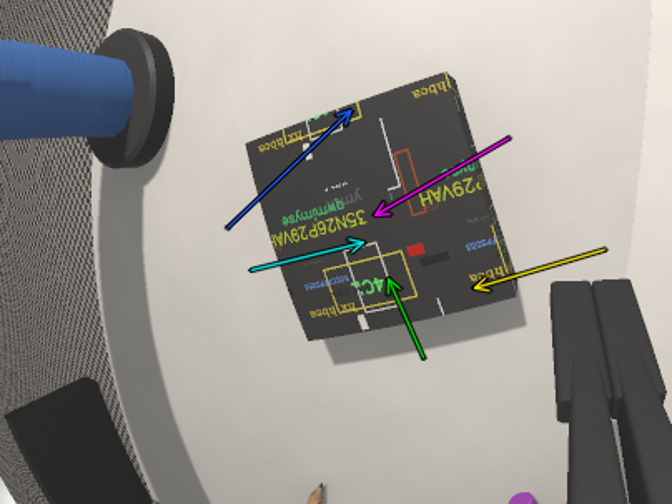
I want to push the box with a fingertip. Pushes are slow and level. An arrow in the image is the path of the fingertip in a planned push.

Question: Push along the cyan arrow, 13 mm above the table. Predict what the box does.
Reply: It slides, and turns counterclockwise by about 15° (seen from above).
